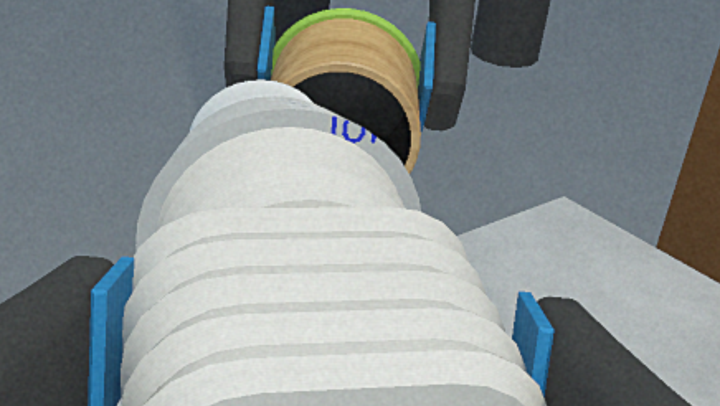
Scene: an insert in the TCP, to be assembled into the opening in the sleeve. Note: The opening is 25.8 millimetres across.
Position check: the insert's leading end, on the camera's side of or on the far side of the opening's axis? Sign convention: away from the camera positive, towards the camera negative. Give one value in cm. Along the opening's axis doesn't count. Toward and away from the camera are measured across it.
-0.01
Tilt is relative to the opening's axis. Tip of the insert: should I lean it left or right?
Right.
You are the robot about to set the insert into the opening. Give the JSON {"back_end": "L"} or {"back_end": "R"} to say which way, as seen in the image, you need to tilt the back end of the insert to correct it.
{"back_end": "L"}
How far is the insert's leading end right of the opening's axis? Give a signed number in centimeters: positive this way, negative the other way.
-1.49
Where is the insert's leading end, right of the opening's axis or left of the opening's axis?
Left
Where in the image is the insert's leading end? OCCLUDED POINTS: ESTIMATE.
(255, 132)
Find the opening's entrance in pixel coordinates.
(339, 139)
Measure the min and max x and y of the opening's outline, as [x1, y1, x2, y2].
[268, 71, 411, 202]
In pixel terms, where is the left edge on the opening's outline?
(269, 126)
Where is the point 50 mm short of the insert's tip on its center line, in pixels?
(293, 285)
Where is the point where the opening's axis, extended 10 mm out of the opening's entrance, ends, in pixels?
(337, 163)
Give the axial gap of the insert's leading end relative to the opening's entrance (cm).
0.39 cm
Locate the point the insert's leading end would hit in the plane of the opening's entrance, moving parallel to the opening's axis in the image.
(257, 123)
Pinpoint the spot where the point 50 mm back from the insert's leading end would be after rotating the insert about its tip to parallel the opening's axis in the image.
(215, 285)
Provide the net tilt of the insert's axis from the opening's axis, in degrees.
12°
